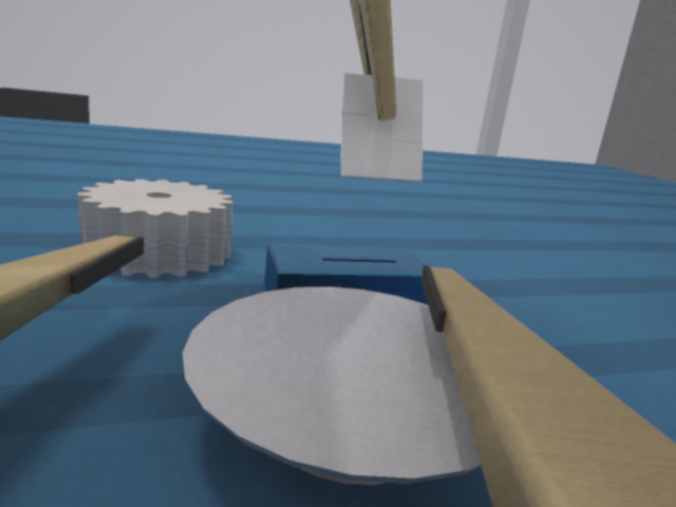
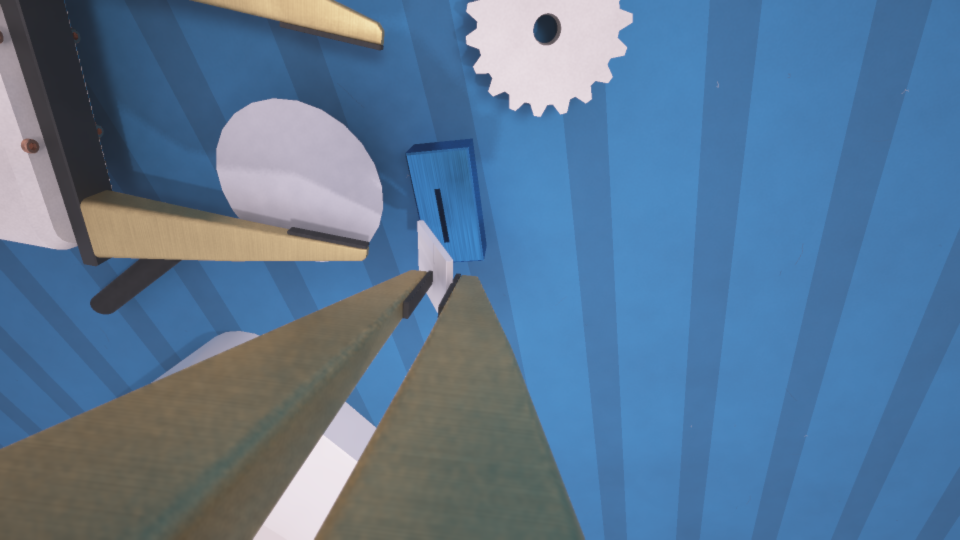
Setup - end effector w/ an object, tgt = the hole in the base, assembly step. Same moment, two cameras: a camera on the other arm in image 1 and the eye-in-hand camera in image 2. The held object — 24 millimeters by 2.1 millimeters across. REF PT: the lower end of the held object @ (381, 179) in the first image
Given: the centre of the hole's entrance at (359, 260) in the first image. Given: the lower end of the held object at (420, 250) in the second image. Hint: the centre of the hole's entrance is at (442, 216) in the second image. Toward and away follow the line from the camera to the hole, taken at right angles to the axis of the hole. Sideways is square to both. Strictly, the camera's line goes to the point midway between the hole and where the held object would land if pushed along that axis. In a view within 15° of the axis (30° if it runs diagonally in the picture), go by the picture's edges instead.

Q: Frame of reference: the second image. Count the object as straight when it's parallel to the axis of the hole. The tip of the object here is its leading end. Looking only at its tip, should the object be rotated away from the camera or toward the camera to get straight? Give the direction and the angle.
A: Toward the camera, 14°
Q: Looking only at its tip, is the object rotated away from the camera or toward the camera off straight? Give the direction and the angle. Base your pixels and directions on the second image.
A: Away from the camera, 14°
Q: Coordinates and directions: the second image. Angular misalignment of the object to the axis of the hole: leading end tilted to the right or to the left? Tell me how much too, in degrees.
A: 25 degrees left
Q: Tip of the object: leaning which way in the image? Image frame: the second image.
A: Left
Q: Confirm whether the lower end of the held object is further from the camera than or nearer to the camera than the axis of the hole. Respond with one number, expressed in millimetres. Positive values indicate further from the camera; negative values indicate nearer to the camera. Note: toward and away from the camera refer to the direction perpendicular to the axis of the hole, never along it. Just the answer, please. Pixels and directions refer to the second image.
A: 3.4
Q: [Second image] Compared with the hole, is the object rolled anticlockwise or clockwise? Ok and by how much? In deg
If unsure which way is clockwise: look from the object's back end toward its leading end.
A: 10 degrees clockwise
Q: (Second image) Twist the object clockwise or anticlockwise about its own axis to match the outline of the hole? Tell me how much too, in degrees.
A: 10 degrees anticlockwise
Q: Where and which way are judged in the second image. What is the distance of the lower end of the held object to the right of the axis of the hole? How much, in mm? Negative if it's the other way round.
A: -1.8
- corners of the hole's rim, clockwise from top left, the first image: (321, 258), (394, 260), (397, 262), (323, 260)
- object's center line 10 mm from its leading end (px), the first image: (381, 146)
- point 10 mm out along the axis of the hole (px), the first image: (364, 230)
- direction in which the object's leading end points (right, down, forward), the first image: [-0.04, 0.98, -0.17]
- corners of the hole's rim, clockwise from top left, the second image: (434, 189), (440, 188), (449, 242), (444, 242)
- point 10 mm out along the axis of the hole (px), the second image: (437, 226)
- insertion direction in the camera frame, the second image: [0.09, -0.52, 0.85]
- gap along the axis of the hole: 26.7 mm
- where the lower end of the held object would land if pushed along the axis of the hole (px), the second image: (435, 221)
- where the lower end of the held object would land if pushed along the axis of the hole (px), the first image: (368, 264)
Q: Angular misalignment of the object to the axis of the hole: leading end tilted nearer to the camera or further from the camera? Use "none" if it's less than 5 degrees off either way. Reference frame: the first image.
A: nearer
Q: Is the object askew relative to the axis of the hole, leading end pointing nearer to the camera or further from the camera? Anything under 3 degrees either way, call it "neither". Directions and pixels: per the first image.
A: nearer
